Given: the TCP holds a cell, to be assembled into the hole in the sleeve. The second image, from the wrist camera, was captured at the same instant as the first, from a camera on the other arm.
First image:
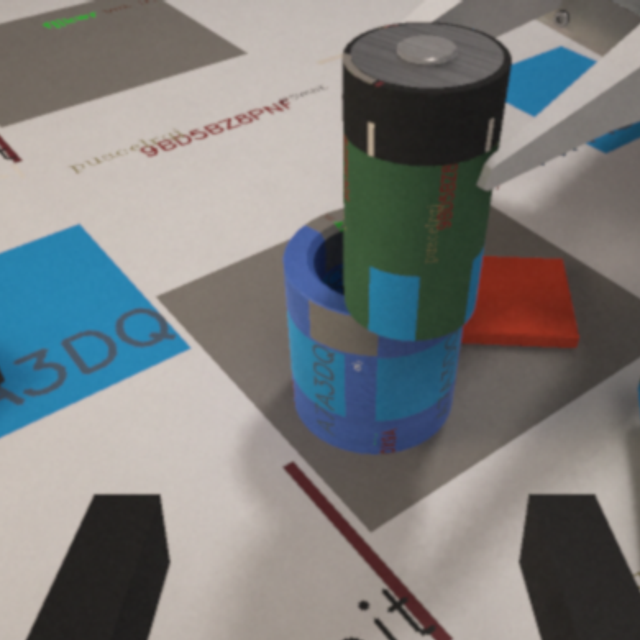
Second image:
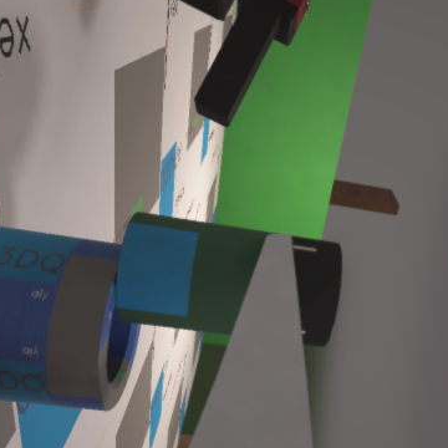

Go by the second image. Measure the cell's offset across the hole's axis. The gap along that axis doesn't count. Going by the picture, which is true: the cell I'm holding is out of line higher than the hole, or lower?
higher
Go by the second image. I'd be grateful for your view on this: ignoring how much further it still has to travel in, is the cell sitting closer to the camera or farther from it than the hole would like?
closer
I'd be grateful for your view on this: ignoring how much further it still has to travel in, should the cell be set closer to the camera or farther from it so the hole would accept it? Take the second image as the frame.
farther
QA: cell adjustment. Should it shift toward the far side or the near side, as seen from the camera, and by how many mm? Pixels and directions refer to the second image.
Far side, 6.6 mm
